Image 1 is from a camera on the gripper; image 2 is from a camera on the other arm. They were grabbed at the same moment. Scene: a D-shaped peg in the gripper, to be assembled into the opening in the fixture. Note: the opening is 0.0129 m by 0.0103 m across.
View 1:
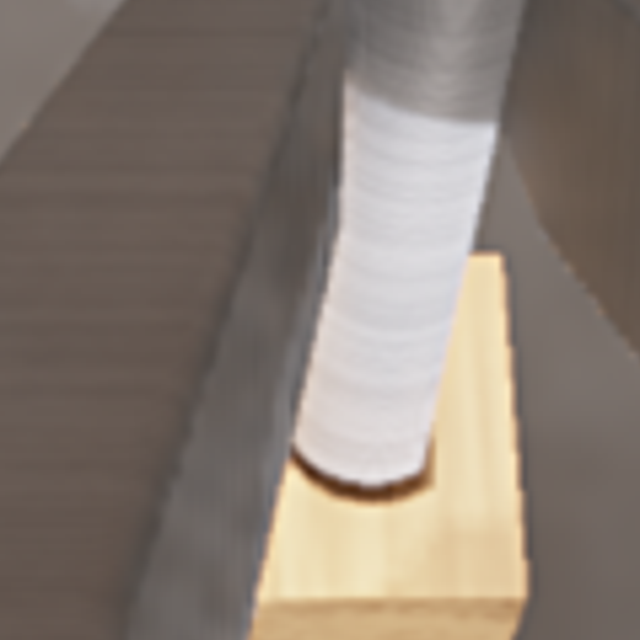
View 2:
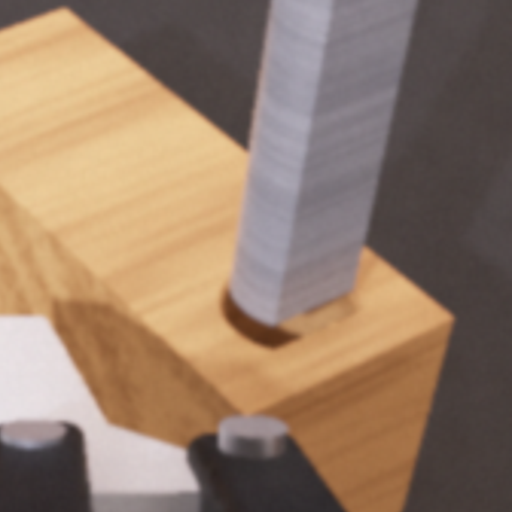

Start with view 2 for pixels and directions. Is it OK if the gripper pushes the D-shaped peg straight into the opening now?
Yes. It's lined up and straight, so guide it straight in.
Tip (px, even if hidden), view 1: x=366, y=405
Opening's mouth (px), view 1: x=369, y=412
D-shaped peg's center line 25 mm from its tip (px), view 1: x=395, y=239
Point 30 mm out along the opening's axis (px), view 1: x=404, y=214
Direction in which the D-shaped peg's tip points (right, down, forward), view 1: [0.00, 0.53, 0.85]
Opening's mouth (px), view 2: x=290, y=305
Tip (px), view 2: x=290, y=293
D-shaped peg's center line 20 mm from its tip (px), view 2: x=321, y=124
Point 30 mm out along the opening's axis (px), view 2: x=336, y=42
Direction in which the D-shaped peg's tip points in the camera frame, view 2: [0.03, 0.70, 0.71]
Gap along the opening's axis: 1.3 mm
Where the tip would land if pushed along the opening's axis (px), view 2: x=288, y=303
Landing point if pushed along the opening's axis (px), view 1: x=365, y=412
